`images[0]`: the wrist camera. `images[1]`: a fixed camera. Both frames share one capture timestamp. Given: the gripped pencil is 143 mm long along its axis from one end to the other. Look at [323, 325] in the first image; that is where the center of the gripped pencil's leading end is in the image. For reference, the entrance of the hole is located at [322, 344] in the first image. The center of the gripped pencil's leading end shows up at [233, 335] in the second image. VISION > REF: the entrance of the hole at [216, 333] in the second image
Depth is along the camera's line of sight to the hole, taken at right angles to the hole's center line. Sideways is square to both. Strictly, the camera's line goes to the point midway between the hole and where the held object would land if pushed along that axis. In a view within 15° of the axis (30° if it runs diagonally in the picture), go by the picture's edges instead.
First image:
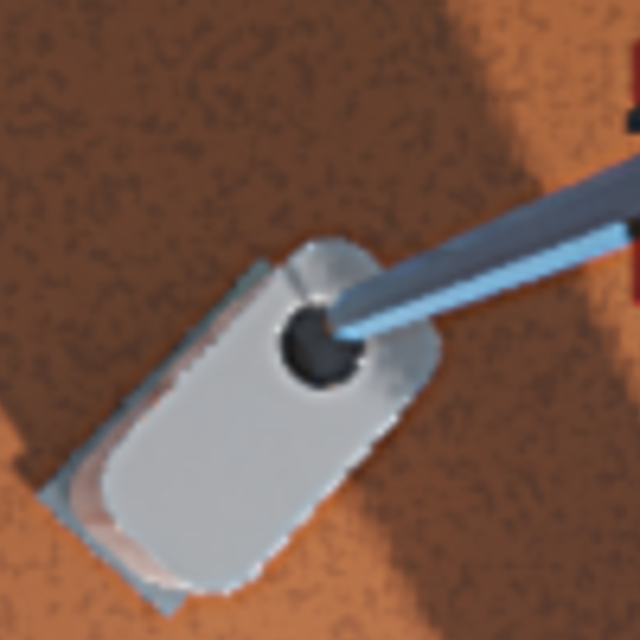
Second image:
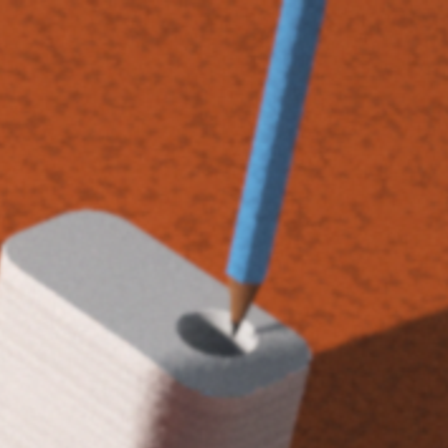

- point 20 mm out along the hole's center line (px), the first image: [352, 329]
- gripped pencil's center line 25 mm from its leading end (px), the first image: [367, 307]
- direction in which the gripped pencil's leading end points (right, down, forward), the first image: [-0.31, 0.00, 0.95]
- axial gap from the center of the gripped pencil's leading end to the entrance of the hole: 0.0 cm
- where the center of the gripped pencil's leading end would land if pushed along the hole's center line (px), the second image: [233, 336]
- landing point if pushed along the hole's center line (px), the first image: [323, 325]
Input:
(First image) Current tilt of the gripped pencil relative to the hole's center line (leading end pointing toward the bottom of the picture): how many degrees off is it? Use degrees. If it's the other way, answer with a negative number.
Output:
-2
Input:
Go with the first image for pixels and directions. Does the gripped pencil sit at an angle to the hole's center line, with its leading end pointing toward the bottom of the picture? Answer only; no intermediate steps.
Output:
no
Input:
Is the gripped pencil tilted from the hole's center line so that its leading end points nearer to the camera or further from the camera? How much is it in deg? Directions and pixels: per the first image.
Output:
nearer, 1°
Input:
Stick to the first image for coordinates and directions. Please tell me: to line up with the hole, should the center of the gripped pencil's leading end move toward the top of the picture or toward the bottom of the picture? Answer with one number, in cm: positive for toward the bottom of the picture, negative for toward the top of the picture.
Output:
0.3
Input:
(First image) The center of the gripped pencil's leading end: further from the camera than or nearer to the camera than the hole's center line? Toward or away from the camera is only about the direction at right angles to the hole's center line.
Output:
further
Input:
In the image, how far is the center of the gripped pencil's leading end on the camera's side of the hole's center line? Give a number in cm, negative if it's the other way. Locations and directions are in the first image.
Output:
-0.2
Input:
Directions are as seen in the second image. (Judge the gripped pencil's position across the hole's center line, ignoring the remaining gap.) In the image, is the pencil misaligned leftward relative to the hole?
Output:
No
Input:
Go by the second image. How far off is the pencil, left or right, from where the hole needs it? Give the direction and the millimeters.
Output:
3 mm right
